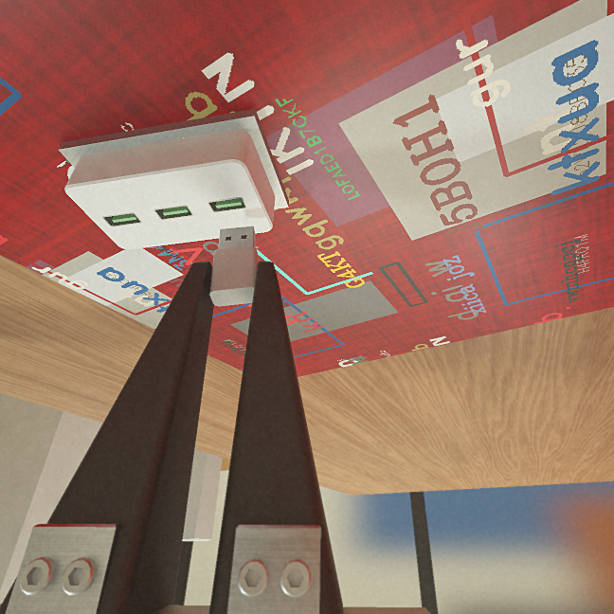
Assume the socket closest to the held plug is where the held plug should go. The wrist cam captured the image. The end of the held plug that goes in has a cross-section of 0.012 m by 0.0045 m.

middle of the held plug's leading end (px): [238, 231]
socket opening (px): [227, 205]
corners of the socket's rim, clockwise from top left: [208, 202], [241, 197], [246, 207], [214, 212]
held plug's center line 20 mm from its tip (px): [236, 272]
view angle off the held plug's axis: 41 deg
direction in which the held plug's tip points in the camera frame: [-0.12, -0.75, 0.65]
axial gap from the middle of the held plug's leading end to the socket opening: 9 mm
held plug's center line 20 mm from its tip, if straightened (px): [231, 277]
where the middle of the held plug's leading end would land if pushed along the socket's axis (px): [240, 213]

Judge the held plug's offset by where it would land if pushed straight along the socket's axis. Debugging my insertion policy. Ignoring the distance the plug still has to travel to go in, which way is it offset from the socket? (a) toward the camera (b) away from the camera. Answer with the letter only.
b

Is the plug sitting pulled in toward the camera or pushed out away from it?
Pushed out away from the camera, 3 mm.

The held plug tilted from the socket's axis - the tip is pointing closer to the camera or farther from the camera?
farther

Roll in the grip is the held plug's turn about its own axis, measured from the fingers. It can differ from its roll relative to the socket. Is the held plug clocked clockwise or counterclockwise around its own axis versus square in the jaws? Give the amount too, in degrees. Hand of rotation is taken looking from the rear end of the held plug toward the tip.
0 deg

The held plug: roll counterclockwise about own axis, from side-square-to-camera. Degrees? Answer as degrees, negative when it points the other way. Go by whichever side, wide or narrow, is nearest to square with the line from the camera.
+13

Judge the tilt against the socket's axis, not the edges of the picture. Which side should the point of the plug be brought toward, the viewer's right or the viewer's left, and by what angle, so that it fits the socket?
The viewer's right, 4°

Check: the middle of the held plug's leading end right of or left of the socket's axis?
right

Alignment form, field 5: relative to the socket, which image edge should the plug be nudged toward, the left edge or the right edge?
Left edge

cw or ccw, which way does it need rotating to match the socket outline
ccw

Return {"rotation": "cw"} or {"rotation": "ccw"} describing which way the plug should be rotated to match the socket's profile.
{"rotation": "ccw"}
